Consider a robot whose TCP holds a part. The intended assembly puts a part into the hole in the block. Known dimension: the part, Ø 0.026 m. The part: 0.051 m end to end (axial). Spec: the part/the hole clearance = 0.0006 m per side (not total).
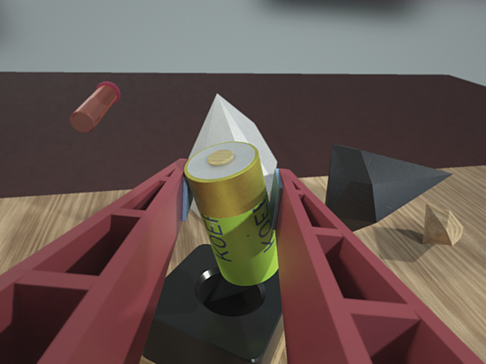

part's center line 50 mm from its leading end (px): [220, 159]
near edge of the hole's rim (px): [227, 312]

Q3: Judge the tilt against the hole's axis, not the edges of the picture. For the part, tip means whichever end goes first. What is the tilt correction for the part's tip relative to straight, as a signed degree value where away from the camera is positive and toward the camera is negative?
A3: -11°

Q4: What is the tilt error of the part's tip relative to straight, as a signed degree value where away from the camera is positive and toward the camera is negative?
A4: +11°
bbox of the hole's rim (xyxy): [199, 268, 261, 312]
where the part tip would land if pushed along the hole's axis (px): [246, 290]
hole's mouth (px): [230, 288]
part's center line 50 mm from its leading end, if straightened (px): [265, 147]
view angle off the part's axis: 44°
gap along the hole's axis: 16.1 mm
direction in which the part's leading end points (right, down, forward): [0.21, 0.82, 0.53]

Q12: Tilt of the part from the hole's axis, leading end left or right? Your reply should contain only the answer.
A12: right
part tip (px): [250, 260]
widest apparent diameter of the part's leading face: 62 px
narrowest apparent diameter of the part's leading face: 46 px
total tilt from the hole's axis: 20°
